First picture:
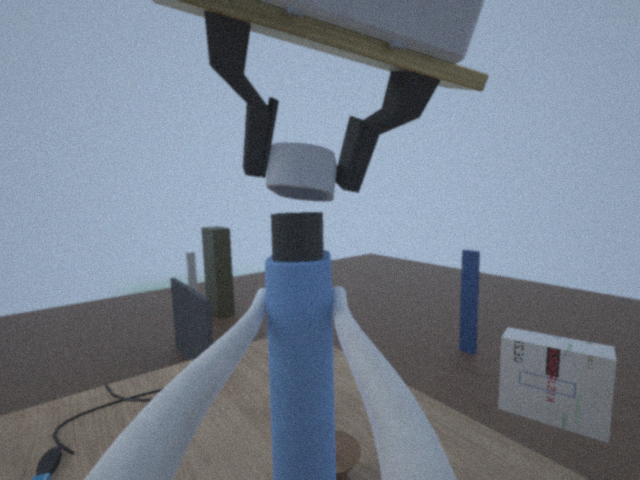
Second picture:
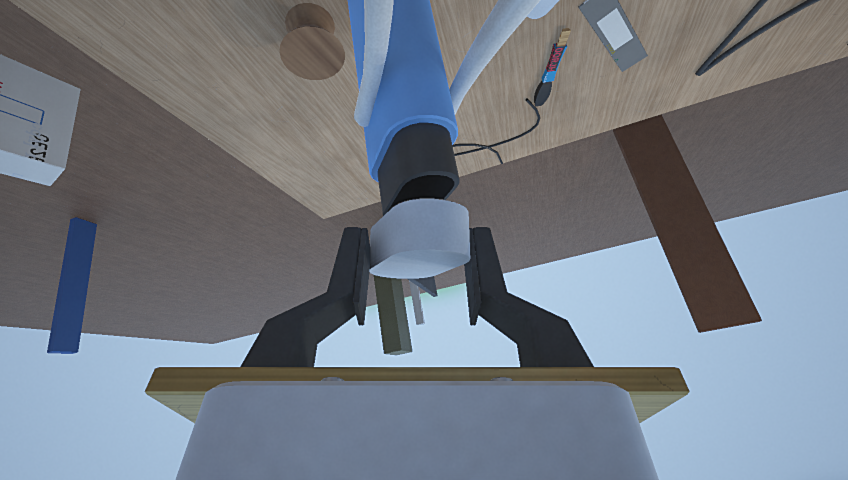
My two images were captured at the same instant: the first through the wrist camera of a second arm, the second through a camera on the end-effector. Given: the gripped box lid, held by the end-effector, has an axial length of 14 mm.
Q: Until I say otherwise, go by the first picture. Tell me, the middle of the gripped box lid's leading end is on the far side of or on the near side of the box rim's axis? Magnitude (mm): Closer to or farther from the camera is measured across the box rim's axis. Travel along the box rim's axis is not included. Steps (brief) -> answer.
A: The first picture: leading end at [301, 194], box rim at [298, 213]
The second picture: leading end at [416, 222], box rim at [419, 200]
Let g be the gap along the axis, d the offset away from the first picture's camera, and s the offset to the right in the first picture
s ≈ 1.5 mm
In the first picture it looks 7.1 mm out along the axis: 1.0 g + 0.02 d = 7.1
In the second picture it looks 6.8 mm out along the axis: 0.9 g + 0.41 d - 0.15 s = 6.8
Solving: g = 7.1 mm, d = 1.6 mm
Final answer: Far side, 1.6 mm
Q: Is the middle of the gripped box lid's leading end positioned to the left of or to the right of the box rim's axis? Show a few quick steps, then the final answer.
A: Leading end at [301, 194], box rim at [298, 213]
Gap along the axis ≈ 7.1 mm
Pushed straight on, it lands at [302, 212]
Its miss has a component of 4.0 px right
Scale that way ≈ 2.59 px/mm
Offset = 4.0 / 2.59 = 1.5 mm
Final answer: Right
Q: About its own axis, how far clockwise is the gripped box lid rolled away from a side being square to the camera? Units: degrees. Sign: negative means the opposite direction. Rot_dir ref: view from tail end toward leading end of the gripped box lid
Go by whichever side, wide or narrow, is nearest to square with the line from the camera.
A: +9
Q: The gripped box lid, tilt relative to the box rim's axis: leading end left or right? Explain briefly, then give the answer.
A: Leading end at [301, 194]
10 mm back along its center line: [304, 168]
If it were straight, that would be at [301, 168]
The difference has a component of 3.3 px right
At about 2.59 px/mm, that's 3.3 / 2.59 = 1.3 mm
Its tail end leans asin(1.3 / 10) = 7° that way, so its leading end points left
Final answer: Left
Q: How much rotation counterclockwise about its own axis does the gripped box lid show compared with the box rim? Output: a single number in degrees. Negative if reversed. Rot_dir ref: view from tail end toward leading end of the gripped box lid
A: -5
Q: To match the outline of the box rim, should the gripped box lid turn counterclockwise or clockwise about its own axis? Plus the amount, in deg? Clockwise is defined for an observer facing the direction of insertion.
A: Counterclockwise, 5 degrees
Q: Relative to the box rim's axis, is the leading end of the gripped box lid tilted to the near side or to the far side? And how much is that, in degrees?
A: Near side, 5 degrees
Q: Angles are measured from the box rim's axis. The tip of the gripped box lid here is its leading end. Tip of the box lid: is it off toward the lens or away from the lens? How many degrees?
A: Toward the lens, 5°
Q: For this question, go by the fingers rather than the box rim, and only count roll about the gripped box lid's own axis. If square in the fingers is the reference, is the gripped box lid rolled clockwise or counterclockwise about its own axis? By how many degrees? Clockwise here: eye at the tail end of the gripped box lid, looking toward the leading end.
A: Clockwise, 25 degrees
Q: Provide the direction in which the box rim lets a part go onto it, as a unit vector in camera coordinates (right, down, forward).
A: [0.02, 1.00, 0.09]
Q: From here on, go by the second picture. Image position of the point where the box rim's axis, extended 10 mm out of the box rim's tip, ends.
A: [423, 228]
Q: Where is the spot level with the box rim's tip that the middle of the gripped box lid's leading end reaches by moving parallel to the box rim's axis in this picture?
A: [413, 202]
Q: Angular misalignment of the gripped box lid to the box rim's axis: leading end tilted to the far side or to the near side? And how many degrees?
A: Near side, 3 degrees
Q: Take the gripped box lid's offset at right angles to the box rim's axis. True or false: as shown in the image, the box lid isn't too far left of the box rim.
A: False
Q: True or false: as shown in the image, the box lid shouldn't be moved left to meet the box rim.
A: True
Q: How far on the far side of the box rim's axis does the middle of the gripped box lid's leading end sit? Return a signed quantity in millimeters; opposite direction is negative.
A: +1.0
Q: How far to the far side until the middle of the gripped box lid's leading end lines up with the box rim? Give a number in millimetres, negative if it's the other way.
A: -1.0
